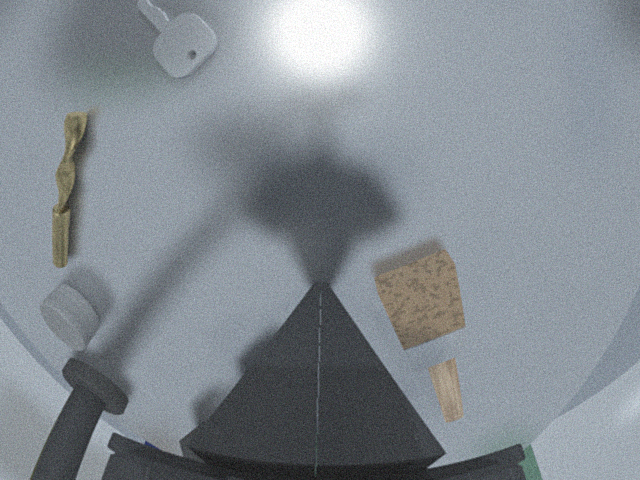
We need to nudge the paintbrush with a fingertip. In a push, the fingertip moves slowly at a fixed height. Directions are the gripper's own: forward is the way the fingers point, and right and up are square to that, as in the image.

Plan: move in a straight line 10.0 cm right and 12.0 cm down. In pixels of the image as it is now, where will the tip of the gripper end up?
[438, 401]

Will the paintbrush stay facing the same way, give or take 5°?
Yes.
